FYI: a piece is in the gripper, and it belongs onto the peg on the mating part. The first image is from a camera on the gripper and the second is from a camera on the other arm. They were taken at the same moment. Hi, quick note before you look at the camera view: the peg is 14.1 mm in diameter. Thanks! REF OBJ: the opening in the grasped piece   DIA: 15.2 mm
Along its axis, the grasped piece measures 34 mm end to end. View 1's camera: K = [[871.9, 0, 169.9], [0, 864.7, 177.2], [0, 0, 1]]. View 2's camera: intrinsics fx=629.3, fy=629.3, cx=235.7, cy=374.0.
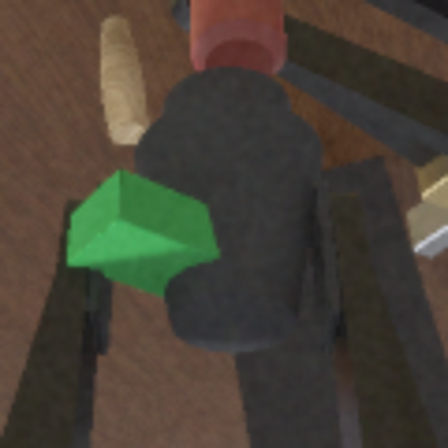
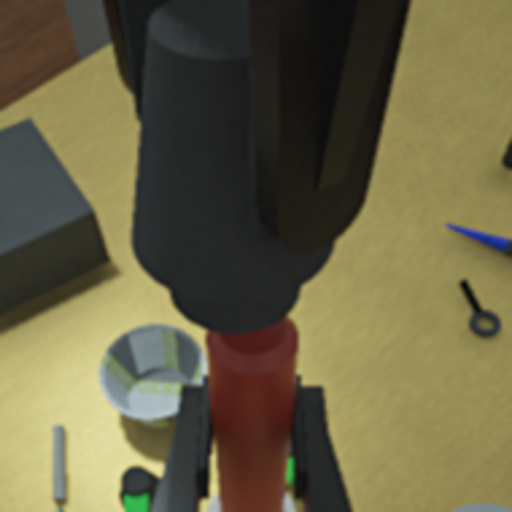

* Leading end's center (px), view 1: (226, 110)
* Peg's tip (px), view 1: (239, 64)
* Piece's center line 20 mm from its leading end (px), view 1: (230, 224)
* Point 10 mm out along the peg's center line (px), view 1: (241, 114)
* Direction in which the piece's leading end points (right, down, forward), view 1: [0.02, -0.79, 0.61]
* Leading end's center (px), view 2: (234, 286)
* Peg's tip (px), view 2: (252, 328)
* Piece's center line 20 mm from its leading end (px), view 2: (231, 157)
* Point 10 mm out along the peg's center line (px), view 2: (252, 277)
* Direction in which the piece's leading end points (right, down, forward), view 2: [0.02, 0.62, 0.79]
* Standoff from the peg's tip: 7.6 mm
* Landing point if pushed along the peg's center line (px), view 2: (235, 323)
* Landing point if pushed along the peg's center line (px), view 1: (225, 72)
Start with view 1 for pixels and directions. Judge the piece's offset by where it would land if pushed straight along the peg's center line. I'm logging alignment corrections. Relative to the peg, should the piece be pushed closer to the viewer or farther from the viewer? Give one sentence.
It should be pushed closer to the viewer.
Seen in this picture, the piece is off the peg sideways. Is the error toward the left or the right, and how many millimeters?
Toward the left, 2.1 mm
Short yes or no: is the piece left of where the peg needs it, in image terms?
Yes
